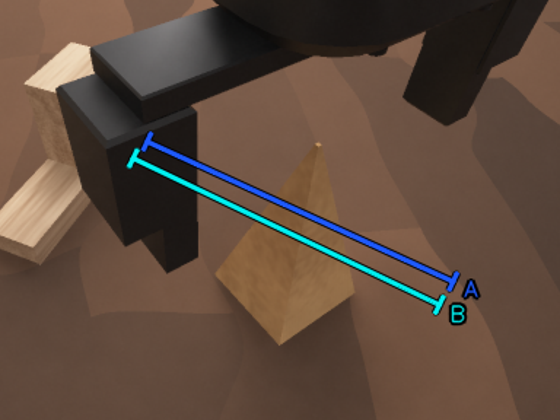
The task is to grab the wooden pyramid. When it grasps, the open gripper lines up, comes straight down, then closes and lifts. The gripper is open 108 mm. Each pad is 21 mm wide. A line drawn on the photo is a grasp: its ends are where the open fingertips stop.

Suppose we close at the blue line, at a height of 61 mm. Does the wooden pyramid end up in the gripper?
No.
